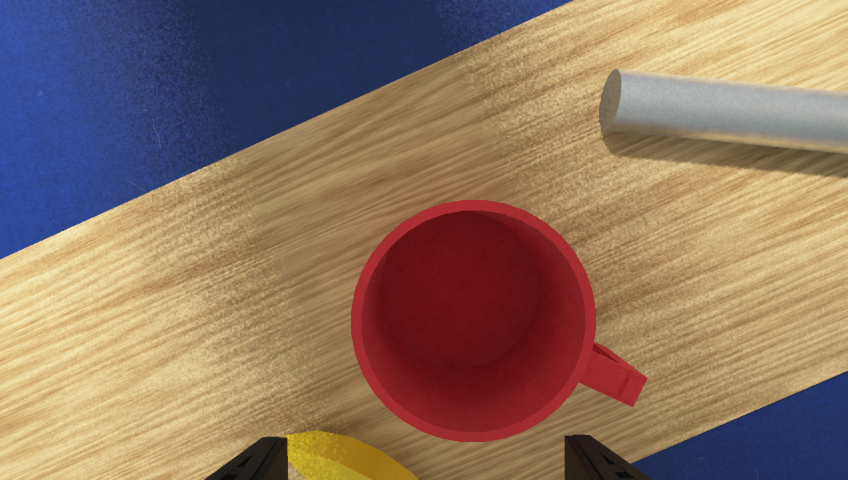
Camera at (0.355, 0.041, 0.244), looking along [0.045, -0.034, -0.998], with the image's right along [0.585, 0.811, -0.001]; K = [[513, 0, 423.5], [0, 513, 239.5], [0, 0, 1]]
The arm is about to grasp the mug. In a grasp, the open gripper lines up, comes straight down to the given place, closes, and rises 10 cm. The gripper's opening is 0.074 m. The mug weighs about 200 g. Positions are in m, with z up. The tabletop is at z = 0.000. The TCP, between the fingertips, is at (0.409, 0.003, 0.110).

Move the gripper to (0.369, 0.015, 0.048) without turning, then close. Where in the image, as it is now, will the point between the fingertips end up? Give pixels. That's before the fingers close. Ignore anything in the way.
(390, 281)

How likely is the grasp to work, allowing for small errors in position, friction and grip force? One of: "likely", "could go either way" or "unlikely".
likely

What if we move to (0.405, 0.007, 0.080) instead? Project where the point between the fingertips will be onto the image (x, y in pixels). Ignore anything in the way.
(429, 395)

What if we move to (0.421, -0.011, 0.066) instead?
(415, 449)
